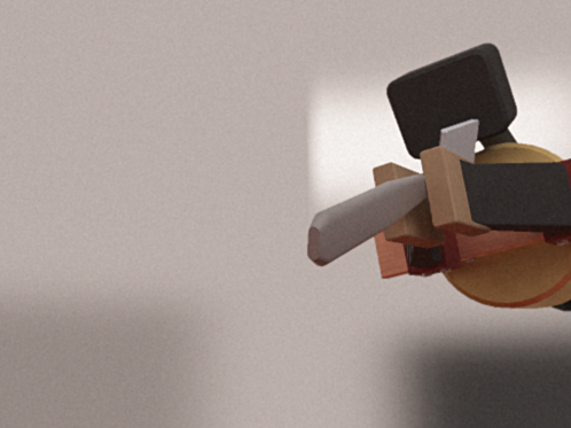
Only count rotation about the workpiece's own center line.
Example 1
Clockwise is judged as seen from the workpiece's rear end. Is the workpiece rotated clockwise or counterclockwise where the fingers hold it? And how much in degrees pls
24.2° counterclockwise
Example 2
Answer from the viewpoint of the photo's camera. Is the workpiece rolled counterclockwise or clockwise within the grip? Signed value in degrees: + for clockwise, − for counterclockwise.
+24.2
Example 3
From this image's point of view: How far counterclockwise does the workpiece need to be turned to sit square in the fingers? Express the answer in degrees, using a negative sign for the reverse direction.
+24.2
